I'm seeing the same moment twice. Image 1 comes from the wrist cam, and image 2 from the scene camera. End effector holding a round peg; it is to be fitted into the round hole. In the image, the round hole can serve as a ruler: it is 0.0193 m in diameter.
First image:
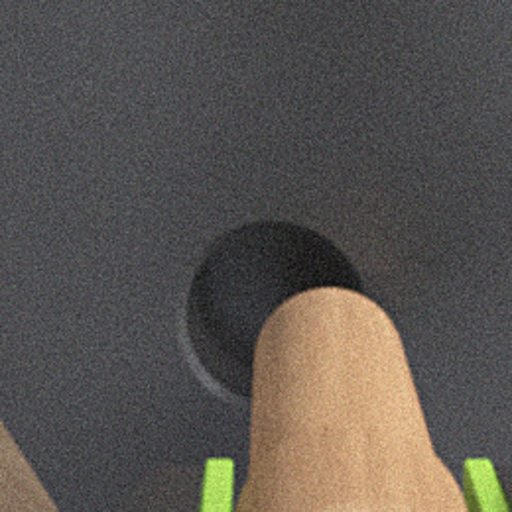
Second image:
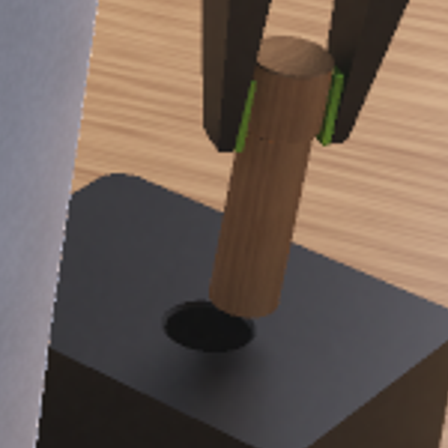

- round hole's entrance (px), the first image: (271, 317)
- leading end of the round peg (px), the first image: (328, 362)
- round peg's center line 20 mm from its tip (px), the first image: (336, 425)
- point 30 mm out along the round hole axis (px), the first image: (257, 385)
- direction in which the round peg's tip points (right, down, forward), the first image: [0.00, 0.00, 1.00]
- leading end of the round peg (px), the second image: (243, 297)
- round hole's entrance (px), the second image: (208, 326)
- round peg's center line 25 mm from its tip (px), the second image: (262, 203)
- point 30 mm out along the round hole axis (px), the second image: (221, 211)
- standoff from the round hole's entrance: 8.5 mm
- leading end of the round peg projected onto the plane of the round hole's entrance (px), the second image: (239, 329)
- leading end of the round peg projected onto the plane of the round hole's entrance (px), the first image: (329, 343)

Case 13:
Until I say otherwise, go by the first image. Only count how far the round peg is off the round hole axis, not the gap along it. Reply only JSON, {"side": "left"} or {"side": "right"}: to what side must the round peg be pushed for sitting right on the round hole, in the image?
{"side": "left"}

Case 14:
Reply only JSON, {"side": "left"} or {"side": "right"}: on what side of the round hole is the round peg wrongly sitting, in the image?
{"side": "right"}

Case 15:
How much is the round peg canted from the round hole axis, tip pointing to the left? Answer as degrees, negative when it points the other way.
2

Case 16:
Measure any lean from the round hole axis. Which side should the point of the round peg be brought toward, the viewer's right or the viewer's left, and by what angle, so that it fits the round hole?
The viewer's right, 2°

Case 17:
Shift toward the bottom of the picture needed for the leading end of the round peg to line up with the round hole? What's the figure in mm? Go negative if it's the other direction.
-2.9

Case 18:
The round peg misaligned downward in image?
Yes

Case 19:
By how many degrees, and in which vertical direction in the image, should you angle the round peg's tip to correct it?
3° down

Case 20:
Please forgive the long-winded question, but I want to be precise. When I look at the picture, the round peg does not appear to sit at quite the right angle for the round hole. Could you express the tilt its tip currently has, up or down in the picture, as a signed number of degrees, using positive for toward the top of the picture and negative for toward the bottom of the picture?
+3°

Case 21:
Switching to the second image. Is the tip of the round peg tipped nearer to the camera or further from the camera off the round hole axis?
further

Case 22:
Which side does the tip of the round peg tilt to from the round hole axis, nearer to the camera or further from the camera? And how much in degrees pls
2° further
